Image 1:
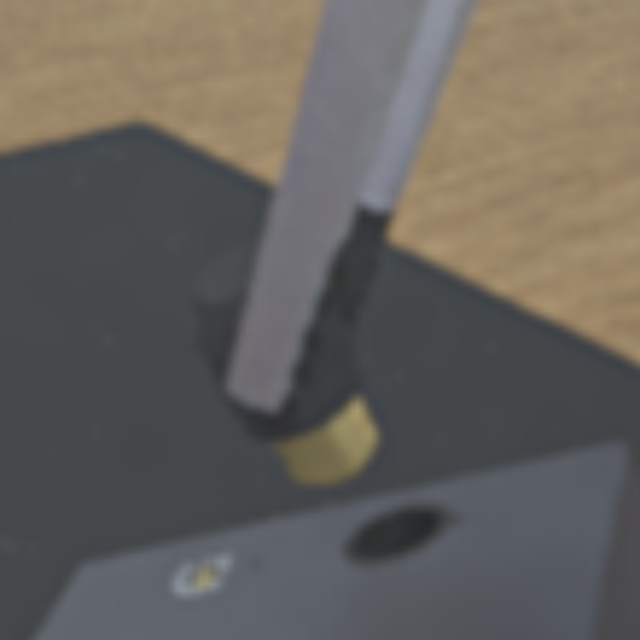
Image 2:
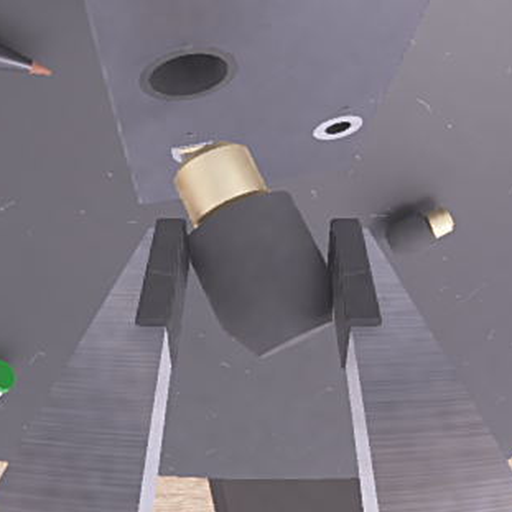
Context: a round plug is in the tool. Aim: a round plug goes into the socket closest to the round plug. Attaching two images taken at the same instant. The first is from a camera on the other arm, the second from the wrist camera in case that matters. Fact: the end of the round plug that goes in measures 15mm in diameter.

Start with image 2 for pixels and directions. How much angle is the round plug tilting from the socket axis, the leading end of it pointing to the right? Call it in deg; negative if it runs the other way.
-13
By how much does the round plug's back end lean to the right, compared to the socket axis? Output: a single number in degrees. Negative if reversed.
13
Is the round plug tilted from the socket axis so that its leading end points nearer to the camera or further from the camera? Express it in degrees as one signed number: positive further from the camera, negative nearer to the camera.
-1
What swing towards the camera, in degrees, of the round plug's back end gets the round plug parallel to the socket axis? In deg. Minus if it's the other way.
1
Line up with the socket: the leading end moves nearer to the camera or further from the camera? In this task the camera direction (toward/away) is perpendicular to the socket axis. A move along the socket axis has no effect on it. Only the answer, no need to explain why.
nearer
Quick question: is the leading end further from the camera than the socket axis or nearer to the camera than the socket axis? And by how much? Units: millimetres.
further, 4.8 mm
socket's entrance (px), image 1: [396, 533]
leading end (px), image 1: [337, 461]
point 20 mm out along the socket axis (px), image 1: [354, 427]
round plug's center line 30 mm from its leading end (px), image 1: [259, 313]
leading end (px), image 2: [206, 156]
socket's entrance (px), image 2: [188, 75]
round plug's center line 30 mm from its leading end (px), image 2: [276, 301]
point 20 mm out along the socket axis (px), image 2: [208, 171]
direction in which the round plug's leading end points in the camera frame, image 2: [-0.43, -0.84, 0.34]
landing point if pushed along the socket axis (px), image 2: [192, 87]
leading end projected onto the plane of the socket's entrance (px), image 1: [369, 541]
